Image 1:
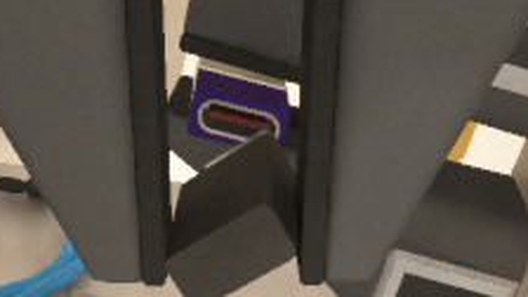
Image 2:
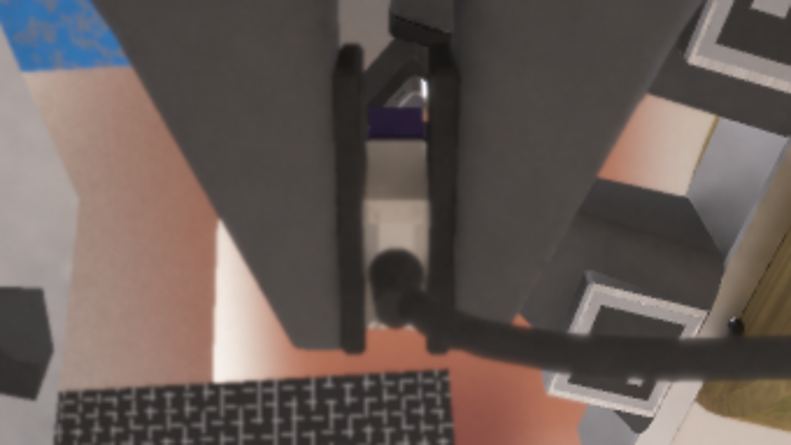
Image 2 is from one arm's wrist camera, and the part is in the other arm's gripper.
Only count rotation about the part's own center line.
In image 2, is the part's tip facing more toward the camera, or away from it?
Toward
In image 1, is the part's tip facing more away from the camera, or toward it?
Away
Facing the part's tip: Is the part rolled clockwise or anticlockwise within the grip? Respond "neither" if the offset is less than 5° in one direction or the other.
Clockwise
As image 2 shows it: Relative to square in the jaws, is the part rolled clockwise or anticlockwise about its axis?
Clockwise
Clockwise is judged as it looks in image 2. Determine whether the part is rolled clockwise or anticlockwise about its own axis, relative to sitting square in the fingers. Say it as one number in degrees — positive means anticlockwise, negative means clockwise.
-31
